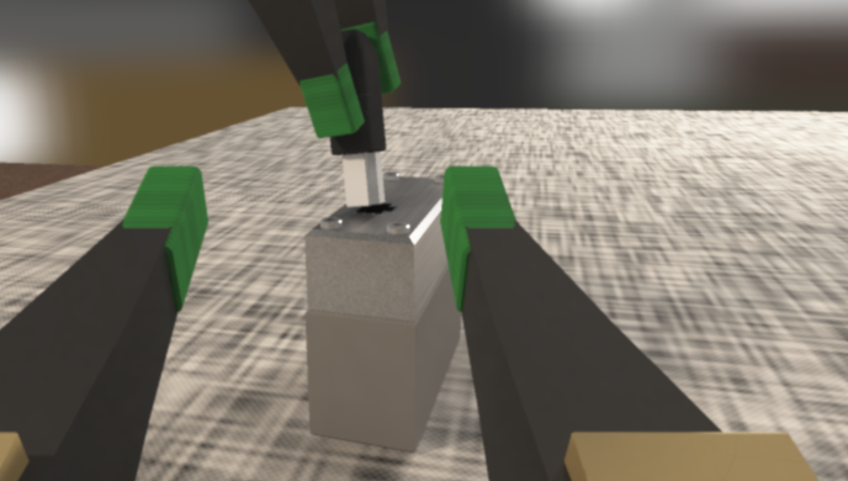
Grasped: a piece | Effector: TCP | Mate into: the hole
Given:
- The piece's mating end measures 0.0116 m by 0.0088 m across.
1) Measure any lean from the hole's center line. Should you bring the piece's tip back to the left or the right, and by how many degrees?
The left, 4°
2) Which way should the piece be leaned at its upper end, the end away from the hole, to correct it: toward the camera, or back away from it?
Toward the camera
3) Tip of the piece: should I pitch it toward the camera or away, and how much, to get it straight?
Away, 11°
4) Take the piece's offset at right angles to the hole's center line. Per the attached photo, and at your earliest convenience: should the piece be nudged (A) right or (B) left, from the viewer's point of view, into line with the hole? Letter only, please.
A
